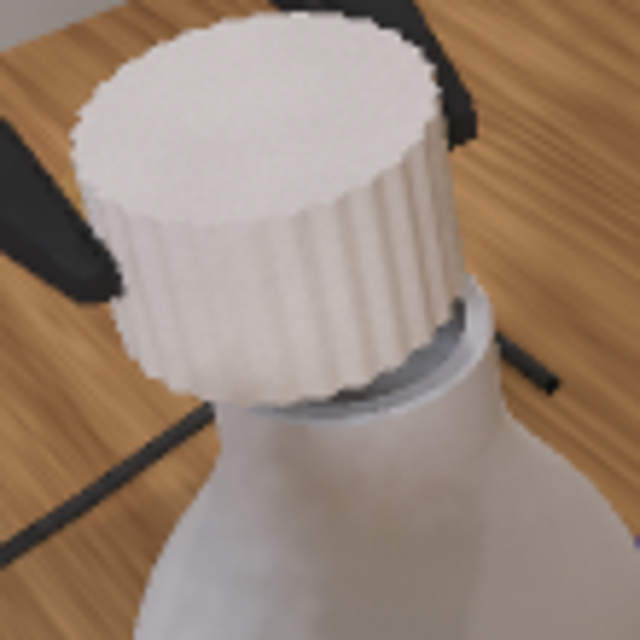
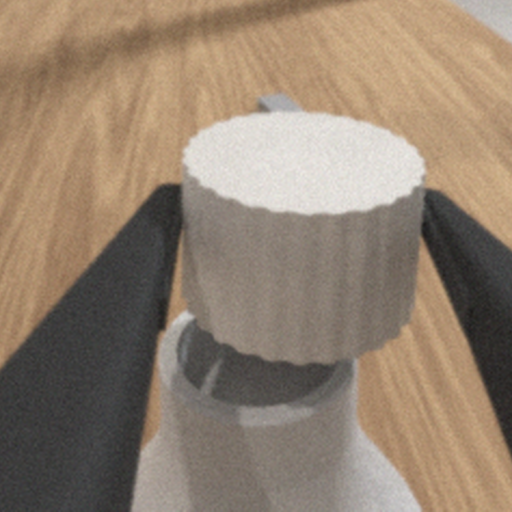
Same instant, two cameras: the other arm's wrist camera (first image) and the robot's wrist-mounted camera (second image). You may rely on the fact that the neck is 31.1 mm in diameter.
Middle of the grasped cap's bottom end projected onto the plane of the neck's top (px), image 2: (297, 336)
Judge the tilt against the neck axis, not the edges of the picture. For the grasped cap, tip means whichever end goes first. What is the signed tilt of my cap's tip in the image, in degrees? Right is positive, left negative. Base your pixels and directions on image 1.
1.7°
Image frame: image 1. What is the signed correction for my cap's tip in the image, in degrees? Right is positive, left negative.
-1.7°
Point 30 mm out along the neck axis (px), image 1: (310, 86)
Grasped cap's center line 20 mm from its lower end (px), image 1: (257, 127)
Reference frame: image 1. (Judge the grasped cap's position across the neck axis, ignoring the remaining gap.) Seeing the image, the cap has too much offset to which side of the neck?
The left
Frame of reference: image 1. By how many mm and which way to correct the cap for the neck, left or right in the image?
5.2 mm right
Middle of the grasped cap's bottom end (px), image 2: (297, 285)
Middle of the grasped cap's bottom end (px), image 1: (290, 286)
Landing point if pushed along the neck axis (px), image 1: (302, 356)
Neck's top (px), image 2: (258, 345)
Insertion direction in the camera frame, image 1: [0.11, 0.86, 0.50]
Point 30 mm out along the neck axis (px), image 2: (255, 169)
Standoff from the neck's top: 9.3 mm
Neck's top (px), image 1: (347, 326)
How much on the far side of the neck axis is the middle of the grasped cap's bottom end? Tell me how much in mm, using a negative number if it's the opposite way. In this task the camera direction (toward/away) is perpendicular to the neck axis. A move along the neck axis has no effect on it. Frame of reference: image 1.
-4.0
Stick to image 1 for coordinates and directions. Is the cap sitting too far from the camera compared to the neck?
No
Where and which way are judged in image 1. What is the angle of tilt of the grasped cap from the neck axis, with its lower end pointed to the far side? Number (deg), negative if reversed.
2.1
